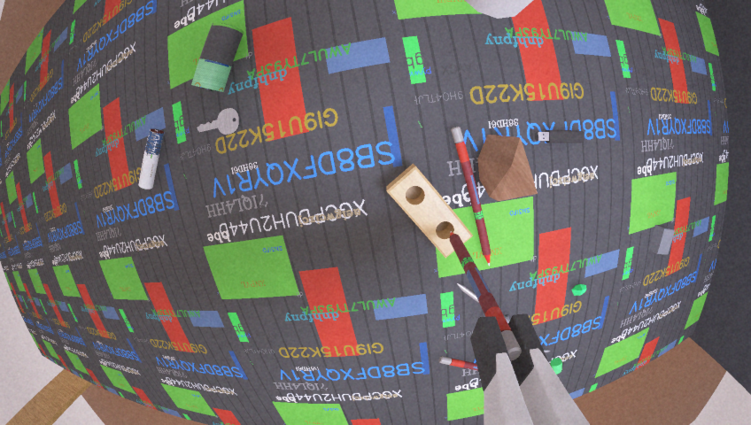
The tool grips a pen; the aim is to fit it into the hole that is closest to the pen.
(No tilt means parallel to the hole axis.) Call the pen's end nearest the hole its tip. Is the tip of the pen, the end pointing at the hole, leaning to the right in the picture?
No
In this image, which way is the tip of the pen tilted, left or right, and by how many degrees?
Left, 2 degrees
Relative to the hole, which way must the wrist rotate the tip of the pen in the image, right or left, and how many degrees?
Right, 2 degrees
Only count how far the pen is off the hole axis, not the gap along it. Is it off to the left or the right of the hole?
right
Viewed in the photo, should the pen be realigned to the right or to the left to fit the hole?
Left
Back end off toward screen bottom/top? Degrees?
Toward screen bottom, 5°
